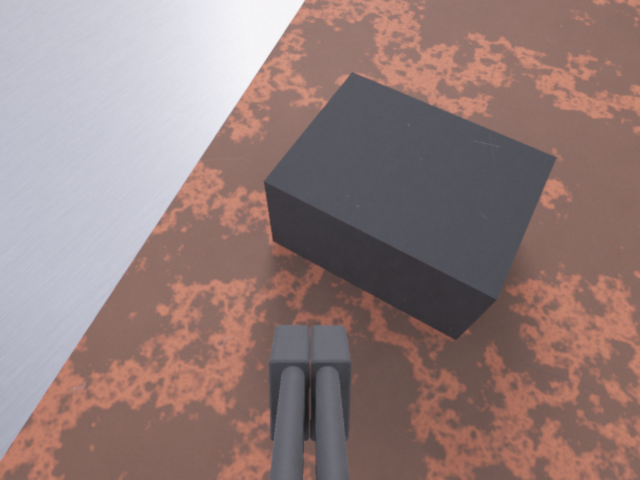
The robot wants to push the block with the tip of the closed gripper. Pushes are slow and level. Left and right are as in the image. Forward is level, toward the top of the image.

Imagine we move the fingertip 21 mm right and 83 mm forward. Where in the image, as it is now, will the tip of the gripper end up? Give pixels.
(369, 142)

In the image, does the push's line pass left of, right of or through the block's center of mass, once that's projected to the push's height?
Left of it

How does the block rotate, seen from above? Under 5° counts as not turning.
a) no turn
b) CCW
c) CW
c

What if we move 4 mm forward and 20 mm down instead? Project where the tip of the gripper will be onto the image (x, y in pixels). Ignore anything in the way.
(310, 365)
